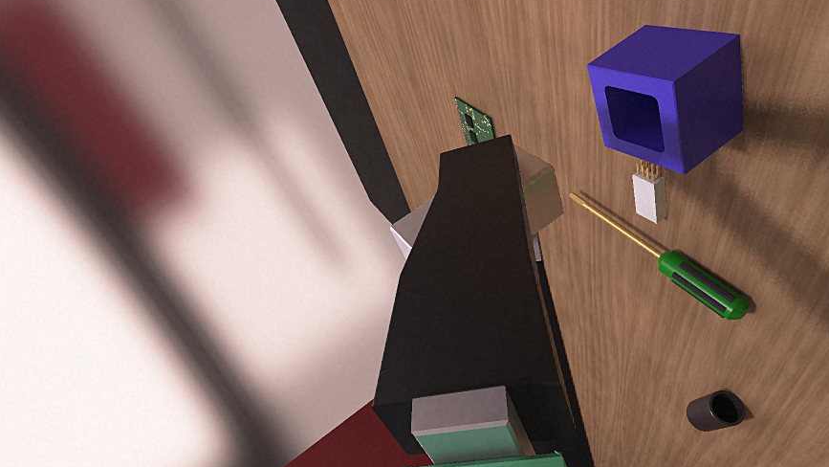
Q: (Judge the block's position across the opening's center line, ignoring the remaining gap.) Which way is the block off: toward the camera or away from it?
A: Away from the camera, 2.6 mm.

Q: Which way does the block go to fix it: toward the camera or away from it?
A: Toward the camera, 2.6 mm.

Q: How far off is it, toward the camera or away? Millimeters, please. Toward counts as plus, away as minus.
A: -2.6 mm

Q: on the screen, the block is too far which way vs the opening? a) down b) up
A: b

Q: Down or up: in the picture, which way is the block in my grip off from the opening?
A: up

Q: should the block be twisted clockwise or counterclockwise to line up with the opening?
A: counterclockwise

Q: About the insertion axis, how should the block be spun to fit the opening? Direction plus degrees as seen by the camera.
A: CCW 4°

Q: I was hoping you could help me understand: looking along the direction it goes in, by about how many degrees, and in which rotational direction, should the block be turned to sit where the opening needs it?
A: 4° counterclockwise
